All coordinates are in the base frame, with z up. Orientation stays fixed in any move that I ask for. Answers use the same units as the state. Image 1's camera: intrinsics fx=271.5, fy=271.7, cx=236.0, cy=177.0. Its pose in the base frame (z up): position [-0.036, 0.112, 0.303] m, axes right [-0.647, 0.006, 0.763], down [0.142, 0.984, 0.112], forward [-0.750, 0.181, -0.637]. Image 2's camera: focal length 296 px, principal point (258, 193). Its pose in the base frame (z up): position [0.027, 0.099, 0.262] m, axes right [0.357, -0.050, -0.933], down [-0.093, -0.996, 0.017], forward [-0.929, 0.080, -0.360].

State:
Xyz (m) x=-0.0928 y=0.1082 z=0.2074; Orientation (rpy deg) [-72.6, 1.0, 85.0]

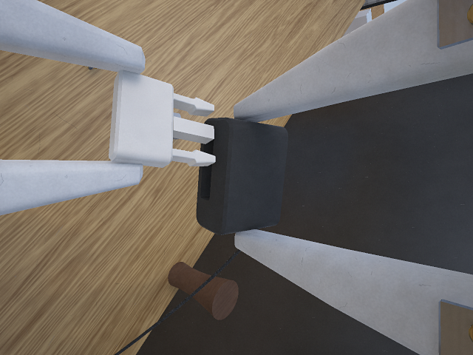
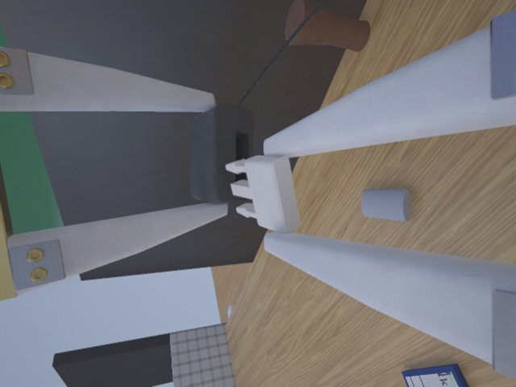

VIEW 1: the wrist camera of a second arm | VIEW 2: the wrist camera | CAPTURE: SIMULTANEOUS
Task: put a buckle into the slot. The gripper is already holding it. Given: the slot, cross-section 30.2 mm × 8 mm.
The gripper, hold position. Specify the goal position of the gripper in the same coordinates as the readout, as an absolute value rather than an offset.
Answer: x=-0.0928 y=0.1082 z=0.2074
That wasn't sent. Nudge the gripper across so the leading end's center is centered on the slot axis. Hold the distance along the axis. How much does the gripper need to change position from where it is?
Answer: x=0.0009 y=0.0144 z=-0.0042
